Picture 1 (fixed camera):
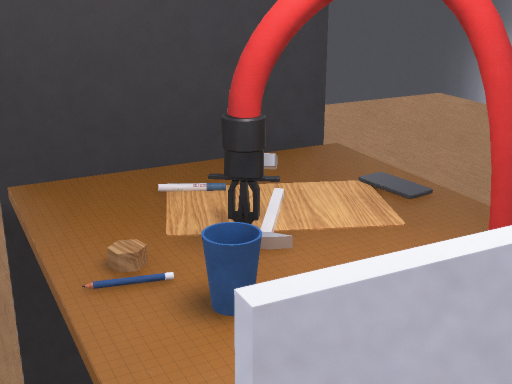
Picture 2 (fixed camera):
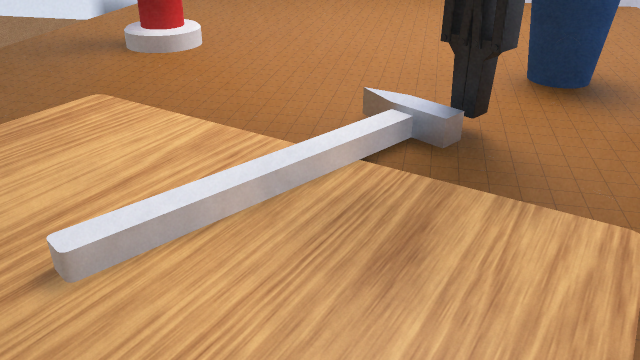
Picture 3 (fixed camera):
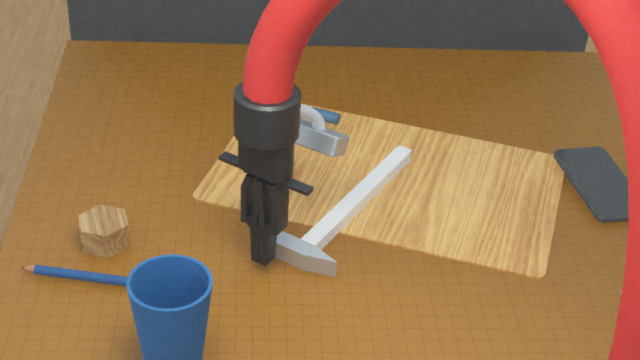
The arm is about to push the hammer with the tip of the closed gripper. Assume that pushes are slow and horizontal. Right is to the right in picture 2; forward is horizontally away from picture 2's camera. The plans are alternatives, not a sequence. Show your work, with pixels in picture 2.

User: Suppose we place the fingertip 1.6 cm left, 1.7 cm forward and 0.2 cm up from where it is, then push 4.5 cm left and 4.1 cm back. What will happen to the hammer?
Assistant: Center of mass: (395, 124)
Path: (442, 101) to (390, 120)
Looking along the push, its line passes 0.1 cm left of the center of mass.
That leaves almost no lever to turn it.
Answer: It slides along with almost no turn.

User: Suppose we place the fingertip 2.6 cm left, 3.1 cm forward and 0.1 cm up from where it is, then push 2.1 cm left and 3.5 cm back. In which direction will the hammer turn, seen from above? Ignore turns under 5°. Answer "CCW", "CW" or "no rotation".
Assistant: Center of mass: (395, 124)
Path: (426, 97) to (406, 112)
Looking along the push, its line passes 0.1 cm left of the center of mass.
That leaves almost no lever to turn it.
Answer: no rotation

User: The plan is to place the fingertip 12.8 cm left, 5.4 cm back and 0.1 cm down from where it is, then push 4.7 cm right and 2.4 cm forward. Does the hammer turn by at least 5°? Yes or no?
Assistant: Center of mass: (395, 124)
Path: (294, 141) to (363, 127)
Looking along the push, its line passes 0.1 cm left of the center of mass.
The fingertip meets that side 74° from head-on, so it slides along it, and the force ends up right of the center of mass.
That turns it counterclockwise.
Answer: Yes

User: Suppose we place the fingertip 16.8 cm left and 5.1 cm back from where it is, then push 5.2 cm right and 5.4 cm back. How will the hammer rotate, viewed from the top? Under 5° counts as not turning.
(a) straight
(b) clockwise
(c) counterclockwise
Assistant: Center of mass: (395, 124)
Path: (234, 137) to (310, 174)
Looking along the push, its line passes 10.2 cm right of the center of mass.
Pushing on the right turns it counterclockwise.
Answer: c
